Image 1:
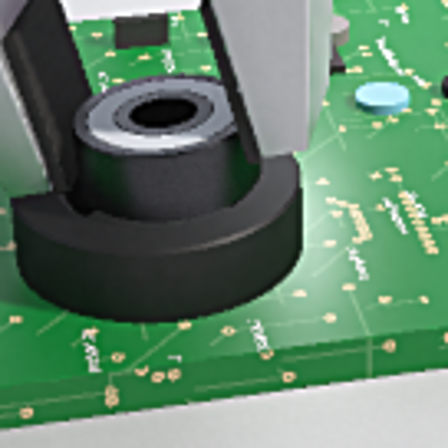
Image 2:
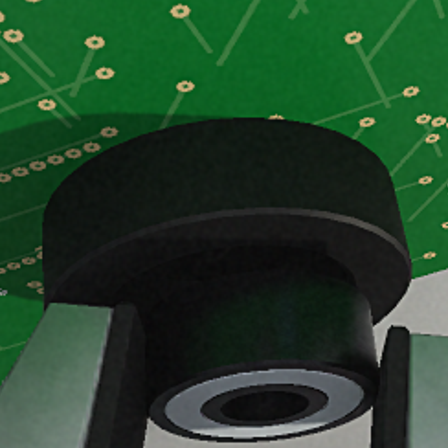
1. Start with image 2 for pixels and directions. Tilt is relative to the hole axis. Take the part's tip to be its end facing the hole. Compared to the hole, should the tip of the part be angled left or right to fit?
Left.
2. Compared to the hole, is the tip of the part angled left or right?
Right.
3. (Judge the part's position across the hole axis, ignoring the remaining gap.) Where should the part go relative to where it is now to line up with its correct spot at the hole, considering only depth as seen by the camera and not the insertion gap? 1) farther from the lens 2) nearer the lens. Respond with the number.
2
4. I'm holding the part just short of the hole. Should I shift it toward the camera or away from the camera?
I should shift it toward the camera.
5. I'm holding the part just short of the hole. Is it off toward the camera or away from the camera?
It's off away from the camera.
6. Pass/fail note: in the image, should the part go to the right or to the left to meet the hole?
To the left
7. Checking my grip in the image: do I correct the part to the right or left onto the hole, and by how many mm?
Left, 2.3 mm
